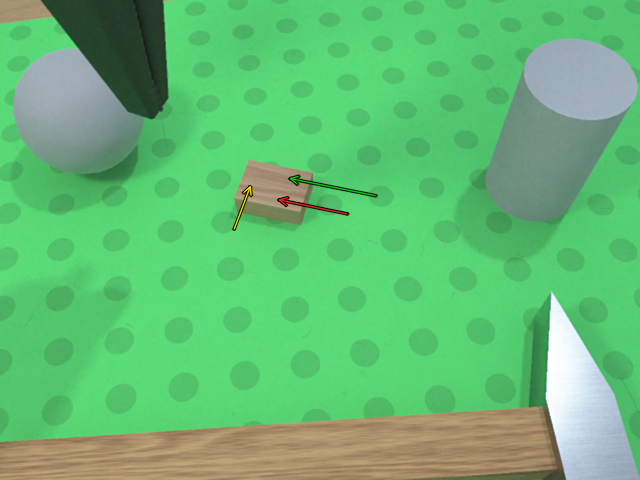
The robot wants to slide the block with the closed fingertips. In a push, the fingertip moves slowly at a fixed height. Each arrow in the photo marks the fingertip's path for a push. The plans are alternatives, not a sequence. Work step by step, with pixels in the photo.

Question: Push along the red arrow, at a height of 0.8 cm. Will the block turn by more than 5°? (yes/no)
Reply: Center of mass: [274, 192]
Path: [347, 213] to [279, 199]
Looking along the push, its line passes 0.5 cm left of the center of mass.
Pushing on the left turns it clockwise.
Answer: yes

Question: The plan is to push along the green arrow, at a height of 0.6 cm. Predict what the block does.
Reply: Center of mass: [274, 192]
Path: [375, 195] to [290, 178]
Looking along the push, its line passes 1.2 cm right of the center of mass.
Pushing on the right turns it counterclockwise.
Answer: It slides, and turns counterclockwise by about 20° (seen from above).
